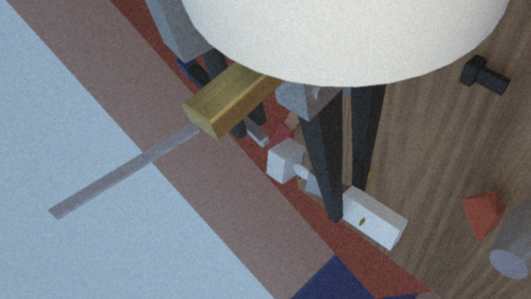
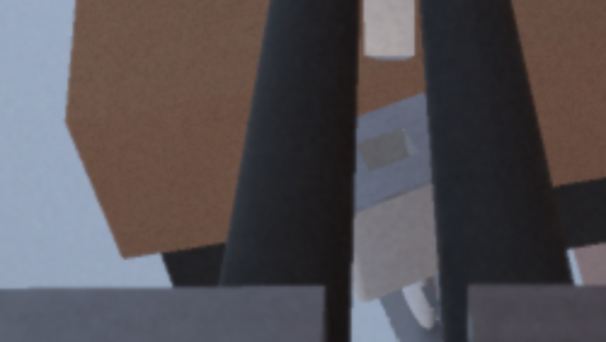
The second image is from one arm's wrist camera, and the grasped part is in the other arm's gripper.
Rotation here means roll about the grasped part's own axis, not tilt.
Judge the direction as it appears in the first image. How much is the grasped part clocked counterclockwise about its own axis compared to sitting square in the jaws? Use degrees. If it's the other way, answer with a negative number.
-21
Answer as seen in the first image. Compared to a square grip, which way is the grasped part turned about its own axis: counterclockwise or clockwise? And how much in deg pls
clockwise, 21°
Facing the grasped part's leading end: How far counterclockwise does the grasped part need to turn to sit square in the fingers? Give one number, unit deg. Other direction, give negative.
-21
